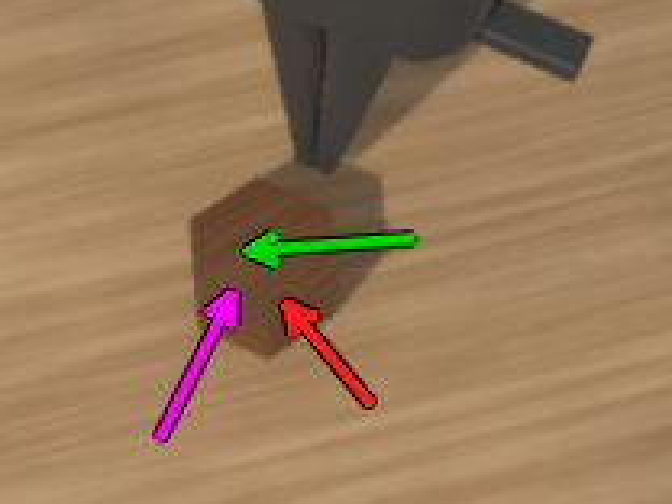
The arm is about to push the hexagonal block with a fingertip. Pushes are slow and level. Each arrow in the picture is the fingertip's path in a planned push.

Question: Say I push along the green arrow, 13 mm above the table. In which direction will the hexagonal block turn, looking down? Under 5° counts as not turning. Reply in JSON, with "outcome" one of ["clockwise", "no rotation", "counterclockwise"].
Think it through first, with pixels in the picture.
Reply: The push goes from (411, 238) to (248, 250).
In the picture, it goes mostly left.
The center of mass is at (262, 269).
The push's line passes above the center of mass.
Pushing left, above the center of mass, turns it counterclockwise.
Answer: {"outcome": "counterclockwise"}
